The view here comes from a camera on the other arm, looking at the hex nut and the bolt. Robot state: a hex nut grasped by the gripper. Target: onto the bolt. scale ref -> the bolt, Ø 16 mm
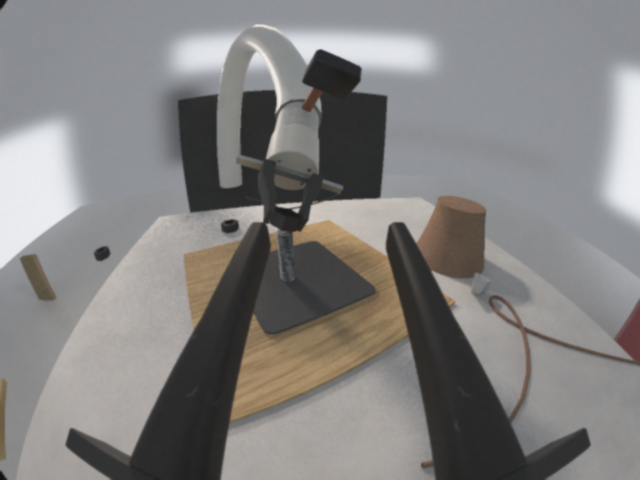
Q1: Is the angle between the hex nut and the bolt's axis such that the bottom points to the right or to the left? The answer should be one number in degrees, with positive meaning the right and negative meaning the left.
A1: -20

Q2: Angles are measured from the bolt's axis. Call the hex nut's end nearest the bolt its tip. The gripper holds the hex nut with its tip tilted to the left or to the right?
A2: The tip is tilted to the left.

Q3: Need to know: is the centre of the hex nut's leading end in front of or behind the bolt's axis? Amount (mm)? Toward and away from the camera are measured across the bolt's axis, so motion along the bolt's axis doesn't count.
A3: Hard to tell from this view: probably between 1.0 mm in front and 9.0 mm behind. I'd look again from closer, or from another side.

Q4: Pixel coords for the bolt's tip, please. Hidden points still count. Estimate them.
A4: (284, 231)

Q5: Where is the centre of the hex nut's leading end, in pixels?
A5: (283, 225)

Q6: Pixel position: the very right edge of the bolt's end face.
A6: (292, 230)

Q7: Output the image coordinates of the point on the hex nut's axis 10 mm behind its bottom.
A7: (286, 215)

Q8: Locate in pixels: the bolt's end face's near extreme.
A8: (284, 234)

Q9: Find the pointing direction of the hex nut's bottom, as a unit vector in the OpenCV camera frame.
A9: [-0.35, 0.87, 0.34]

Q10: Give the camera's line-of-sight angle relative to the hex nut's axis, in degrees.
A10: 70°

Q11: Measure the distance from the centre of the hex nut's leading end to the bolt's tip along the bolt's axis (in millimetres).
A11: 5.8 mm

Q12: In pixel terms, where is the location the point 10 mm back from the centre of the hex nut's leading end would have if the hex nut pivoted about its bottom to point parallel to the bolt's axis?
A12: (282, 215)

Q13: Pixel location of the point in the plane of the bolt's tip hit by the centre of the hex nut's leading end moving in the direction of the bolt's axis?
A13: (283, 231)

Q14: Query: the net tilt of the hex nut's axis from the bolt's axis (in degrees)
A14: 20°
